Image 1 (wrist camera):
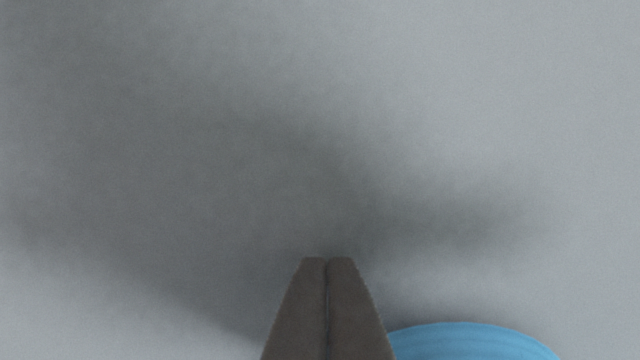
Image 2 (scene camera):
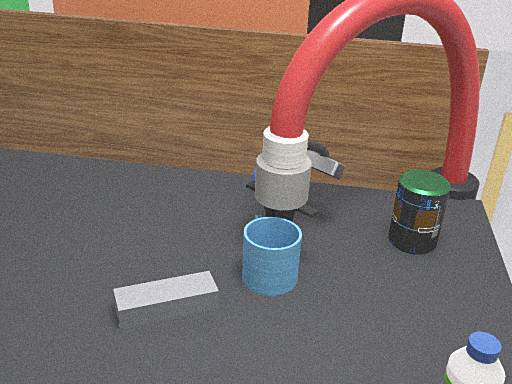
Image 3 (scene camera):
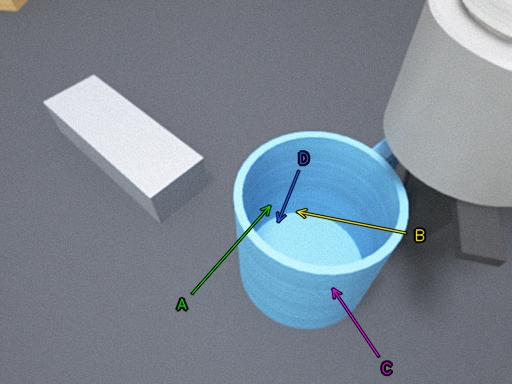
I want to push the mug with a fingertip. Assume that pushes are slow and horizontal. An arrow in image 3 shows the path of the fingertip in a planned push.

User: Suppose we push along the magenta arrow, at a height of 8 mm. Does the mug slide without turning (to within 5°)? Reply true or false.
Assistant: true
